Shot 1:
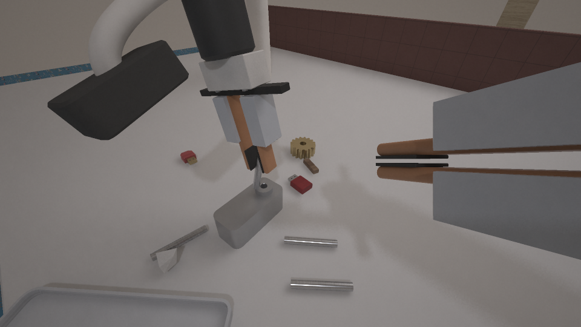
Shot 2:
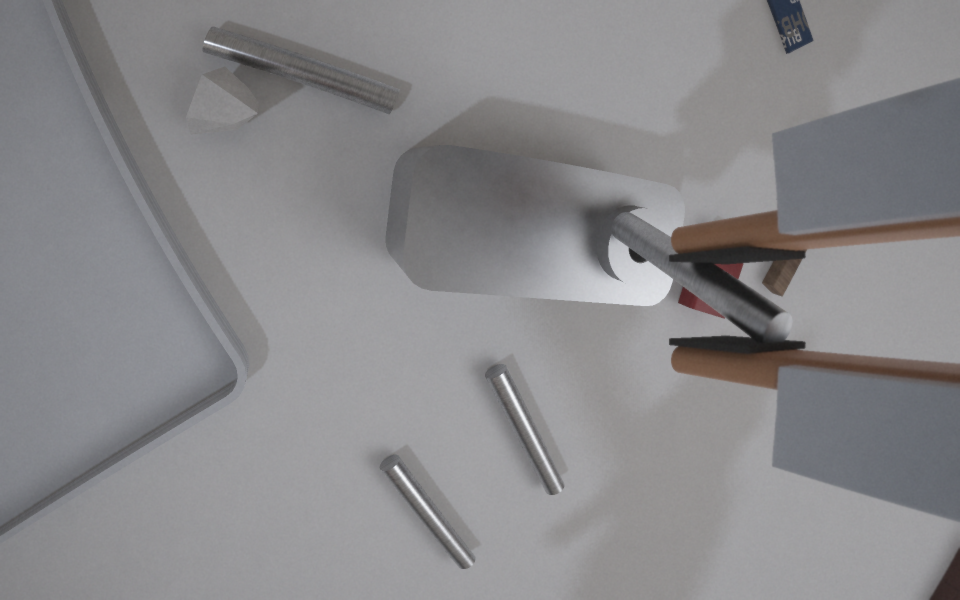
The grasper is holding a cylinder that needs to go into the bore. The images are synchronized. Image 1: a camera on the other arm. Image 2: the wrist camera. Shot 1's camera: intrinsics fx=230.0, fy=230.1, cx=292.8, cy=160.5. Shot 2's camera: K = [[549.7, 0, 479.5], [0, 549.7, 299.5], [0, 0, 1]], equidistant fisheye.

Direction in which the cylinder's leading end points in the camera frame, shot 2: [-0.30, -0.44, 0.85]
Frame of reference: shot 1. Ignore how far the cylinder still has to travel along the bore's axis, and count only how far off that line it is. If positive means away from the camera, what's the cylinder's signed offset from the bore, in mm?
-1.3 mm
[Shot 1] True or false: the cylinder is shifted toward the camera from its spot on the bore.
True
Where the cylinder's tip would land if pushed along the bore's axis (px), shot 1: (256, 187)
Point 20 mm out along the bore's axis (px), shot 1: (262, 172)
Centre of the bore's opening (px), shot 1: (263, 185)
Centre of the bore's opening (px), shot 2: (642, 247)
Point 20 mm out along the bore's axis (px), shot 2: (687, 261)
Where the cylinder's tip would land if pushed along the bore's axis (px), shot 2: (622, 225)
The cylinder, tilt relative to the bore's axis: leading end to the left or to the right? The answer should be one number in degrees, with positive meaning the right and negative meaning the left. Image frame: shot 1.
-9.3
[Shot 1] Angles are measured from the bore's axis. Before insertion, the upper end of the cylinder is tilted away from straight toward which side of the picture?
Right
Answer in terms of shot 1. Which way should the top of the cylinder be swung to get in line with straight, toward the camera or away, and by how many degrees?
Away from the camera, 7.0°
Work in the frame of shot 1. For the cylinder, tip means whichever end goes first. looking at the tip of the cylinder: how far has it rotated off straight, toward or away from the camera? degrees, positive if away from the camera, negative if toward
+7.0°
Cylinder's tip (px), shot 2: (624, 226)
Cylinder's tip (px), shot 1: (256, 186)
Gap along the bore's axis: 0.0009 m
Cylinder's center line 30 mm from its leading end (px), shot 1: (258, 168)
